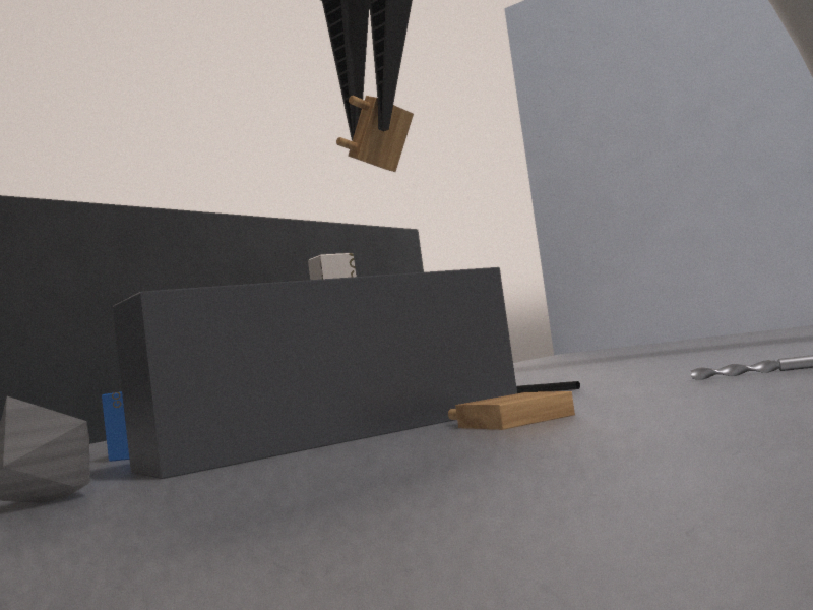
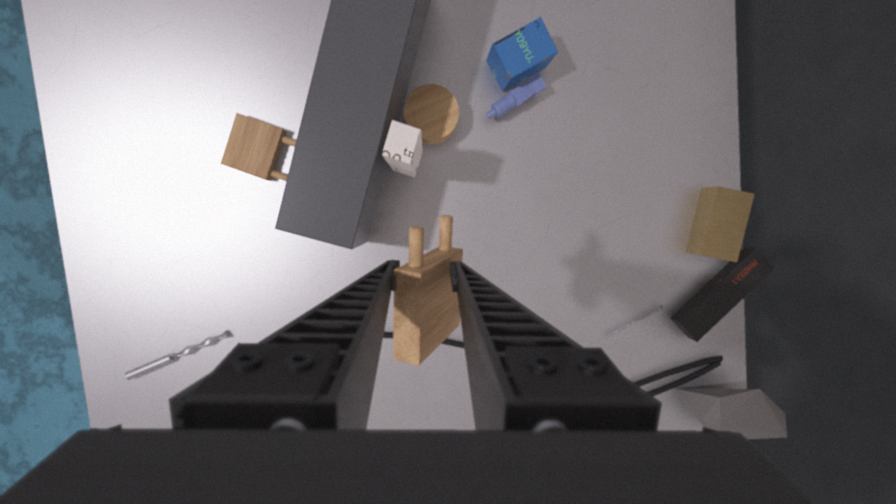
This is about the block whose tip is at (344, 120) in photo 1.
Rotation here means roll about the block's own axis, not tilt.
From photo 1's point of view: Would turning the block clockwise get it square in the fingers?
no

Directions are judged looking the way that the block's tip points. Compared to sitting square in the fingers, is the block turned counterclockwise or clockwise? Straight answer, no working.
counterclockwise
